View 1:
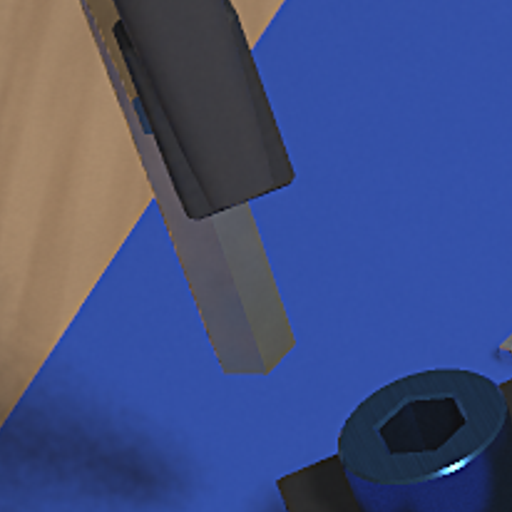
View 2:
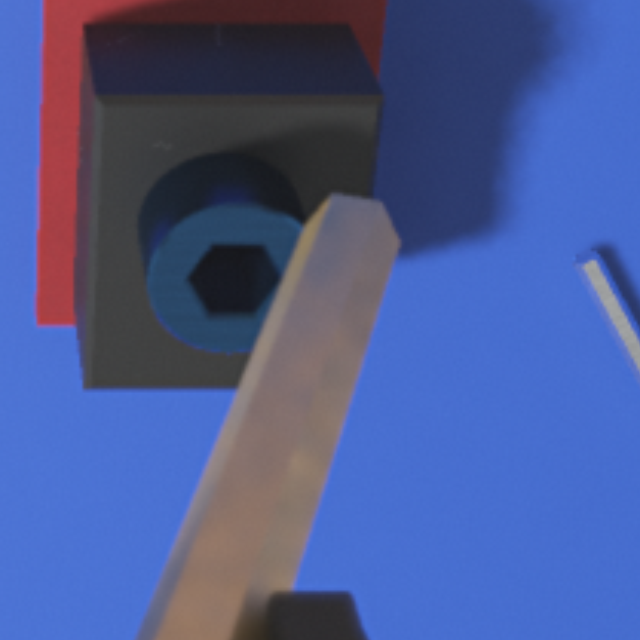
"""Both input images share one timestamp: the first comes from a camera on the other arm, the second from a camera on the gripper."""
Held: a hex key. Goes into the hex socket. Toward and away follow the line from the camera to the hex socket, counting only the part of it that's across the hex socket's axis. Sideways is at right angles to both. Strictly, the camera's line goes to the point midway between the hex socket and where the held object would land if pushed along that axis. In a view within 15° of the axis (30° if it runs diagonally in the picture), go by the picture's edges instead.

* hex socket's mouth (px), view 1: [421, 422]
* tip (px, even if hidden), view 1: [254, 344]
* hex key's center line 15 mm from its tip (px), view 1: [226, 268]
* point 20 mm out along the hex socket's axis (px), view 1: [371, 280]
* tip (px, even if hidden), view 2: [353, 230]
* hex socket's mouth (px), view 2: [234, 281]
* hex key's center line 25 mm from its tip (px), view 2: [304, 367]
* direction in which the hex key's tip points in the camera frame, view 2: [0.35, -0.41, 0.84]
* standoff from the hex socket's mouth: 11.7 mm
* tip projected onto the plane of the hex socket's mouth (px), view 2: [330, 173]
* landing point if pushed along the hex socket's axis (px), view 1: [285, 426]
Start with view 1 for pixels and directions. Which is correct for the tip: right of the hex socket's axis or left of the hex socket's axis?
left
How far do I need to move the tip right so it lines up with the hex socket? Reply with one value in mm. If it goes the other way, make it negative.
13.4
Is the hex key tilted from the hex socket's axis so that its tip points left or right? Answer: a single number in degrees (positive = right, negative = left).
-1.2
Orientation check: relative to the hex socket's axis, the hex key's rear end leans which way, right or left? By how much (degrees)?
1.2° right
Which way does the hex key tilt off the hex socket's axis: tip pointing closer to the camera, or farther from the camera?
farther
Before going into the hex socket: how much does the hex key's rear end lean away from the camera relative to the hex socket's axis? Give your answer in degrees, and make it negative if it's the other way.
-20.7
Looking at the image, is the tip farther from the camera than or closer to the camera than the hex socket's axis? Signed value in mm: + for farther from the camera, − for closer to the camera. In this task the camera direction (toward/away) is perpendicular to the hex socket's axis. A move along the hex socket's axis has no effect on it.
8.0
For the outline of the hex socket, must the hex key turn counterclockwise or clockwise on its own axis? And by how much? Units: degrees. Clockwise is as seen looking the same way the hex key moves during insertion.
0.0°
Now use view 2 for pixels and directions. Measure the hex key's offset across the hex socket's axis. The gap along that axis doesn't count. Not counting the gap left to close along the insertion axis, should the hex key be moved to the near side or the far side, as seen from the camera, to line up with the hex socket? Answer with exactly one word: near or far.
far
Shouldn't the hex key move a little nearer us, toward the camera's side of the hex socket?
No
